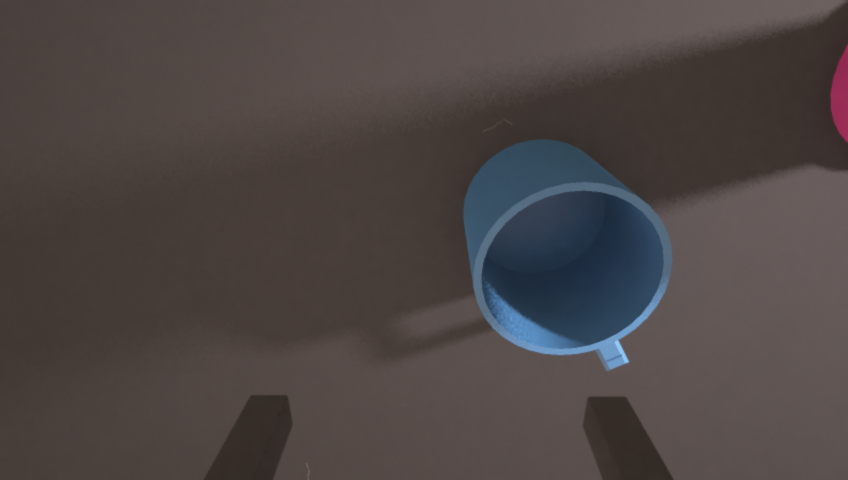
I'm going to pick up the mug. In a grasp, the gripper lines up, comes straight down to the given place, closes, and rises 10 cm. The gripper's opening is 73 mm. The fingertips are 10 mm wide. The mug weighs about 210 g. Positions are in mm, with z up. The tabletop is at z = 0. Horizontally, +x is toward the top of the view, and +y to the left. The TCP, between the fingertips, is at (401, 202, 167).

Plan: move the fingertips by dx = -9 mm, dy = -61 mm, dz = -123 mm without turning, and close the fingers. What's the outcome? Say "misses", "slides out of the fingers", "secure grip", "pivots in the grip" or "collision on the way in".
collision on the way in

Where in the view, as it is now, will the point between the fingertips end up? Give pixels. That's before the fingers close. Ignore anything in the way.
(559, 240)

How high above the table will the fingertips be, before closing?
44 mm

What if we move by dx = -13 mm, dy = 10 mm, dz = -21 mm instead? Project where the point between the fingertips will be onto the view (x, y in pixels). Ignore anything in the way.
(402, 390)
